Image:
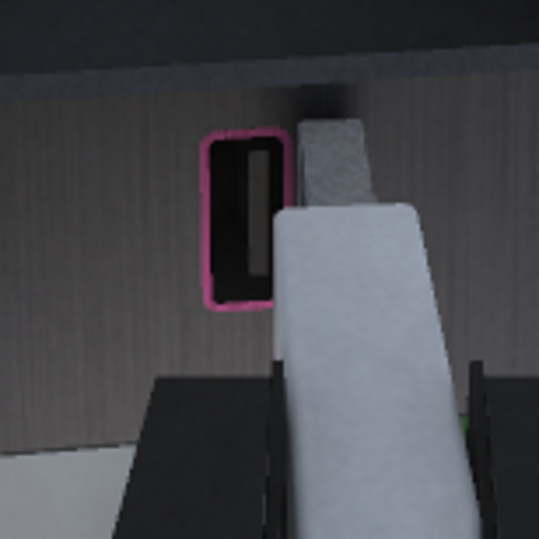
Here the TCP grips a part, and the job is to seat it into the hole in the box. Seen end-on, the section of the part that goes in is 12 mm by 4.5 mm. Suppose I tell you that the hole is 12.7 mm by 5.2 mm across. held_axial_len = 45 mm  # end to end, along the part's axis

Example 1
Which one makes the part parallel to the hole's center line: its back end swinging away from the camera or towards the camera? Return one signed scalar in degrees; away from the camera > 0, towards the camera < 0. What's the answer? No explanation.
-2
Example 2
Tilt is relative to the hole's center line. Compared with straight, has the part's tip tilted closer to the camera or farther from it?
Closer to the camera.
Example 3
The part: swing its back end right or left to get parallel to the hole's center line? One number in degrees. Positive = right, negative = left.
3
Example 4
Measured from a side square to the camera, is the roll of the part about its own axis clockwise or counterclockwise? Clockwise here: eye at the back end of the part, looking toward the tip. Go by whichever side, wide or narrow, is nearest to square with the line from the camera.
clockwise
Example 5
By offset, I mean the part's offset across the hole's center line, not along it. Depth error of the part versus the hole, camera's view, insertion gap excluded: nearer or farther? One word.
nearer
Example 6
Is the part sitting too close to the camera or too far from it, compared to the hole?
Too close
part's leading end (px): (330, 195)
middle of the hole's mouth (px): (246, 220)
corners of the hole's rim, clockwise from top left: (208, 139), (282, 134), (283, 298), (211, 304)
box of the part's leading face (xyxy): [297, 117, 362, 272]
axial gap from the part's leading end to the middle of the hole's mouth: 1.7 mm
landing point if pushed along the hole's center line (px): (327, 183)
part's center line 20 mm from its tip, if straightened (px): (373, 370)
